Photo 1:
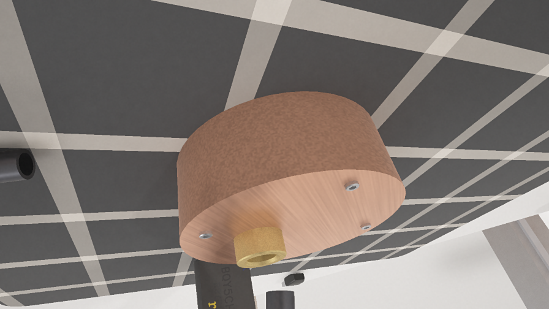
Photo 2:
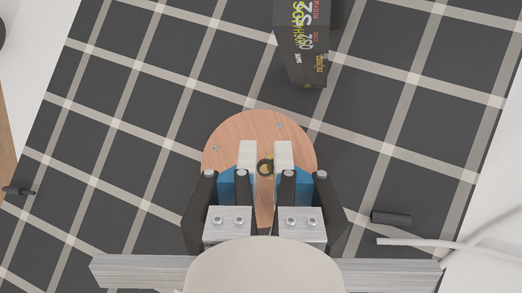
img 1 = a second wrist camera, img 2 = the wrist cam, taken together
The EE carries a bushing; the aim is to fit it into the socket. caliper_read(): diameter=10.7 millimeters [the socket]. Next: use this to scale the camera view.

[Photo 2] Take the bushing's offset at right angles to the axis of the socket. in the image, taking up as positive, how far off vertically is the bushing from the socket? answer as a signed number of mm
-2.4 mm

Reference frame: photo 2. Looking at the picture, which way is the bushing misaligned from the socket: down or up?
Down

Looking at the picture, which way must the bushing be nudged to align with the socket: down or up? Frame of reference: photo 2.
Up

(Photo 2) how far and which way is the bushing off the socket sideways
4.0 mm left

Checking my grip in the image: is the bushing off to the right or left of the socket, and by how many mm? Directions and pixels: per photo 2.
Left, 4.0 mm

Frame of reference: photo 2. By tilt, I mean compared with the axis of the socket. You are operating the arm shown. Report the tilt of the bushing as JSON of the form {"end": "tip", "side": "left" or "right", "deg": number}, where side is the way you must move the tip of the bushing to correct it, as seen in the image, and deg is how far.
{"end": "tip", "side": "right", "deg": 11}

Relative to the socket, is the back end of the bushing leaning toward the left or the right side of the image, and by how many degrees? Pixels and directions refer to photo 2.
Toward the right side, 11 degrees
